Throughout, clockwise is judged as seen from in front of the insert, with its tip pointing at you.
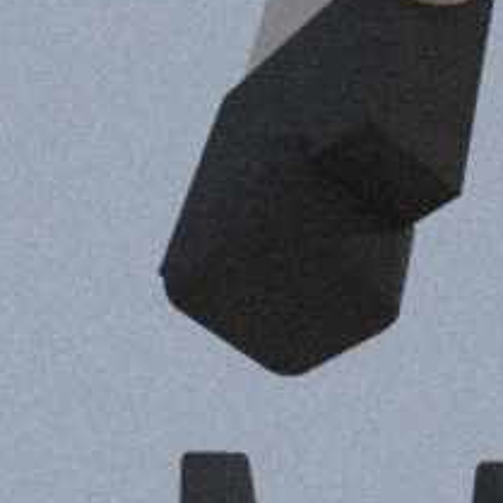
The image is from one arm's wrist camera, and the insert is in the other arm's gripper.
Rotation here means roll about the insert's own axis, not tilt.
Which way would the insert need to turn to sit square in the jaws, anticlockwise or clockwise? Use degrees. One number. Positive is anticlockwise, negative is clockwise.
17
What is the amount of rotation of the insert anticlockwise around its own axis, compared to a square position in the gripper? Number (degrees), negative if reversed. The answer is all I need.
-17
